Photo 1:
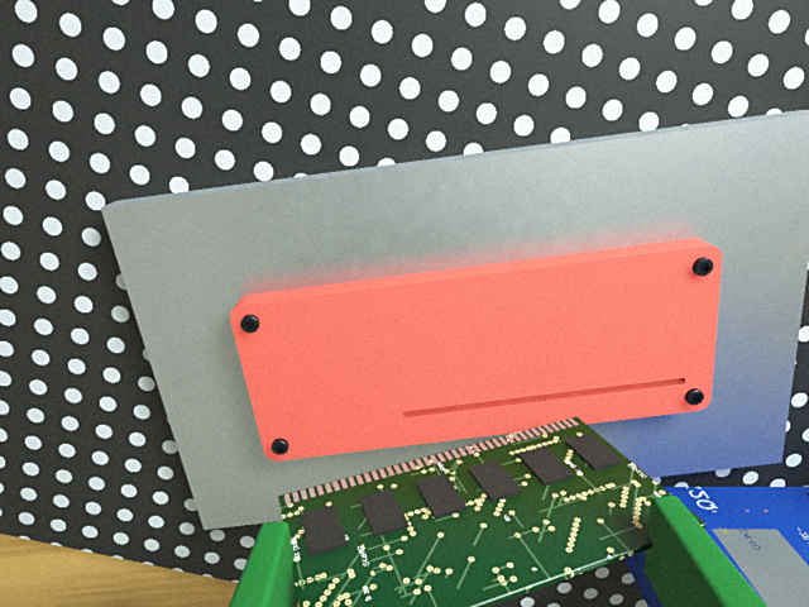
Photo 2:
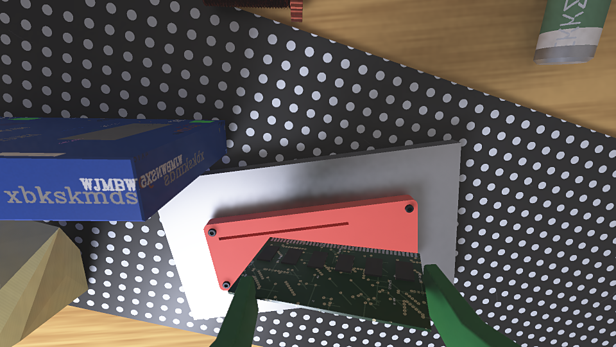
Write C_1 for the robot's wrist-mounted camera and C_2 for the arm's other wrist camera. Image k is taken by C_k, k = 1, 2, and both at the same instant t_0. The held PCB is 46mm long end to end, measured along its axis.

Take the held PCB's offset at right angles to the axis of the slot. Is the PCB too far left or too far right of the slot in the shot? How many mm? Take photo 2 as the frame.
Right, 33.1 mm
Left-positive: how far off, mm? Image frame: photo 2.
-33.1 mm
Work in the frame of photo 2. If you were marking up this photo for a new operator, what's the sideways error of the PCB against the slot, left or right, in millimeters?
Right, 33.1 mm
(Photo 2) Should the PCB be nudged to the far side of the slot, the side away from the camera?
Yes
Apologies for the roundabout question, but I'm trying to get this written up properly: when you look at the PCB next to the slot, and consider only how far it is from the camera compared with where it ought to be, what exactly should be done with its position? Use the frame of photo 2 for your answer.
Move it farther from the camera
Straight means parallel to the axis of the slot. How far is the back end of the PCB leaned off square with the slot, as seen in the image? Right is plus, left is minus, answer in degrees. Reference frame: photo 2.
-18°
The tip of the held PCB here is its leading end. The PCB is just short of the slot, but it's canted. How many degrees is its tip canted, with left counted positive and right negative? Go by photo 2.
-18°
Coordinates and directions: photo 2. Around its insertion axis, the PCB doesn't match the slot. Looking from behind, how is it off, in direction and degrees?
Clockwise by 3°
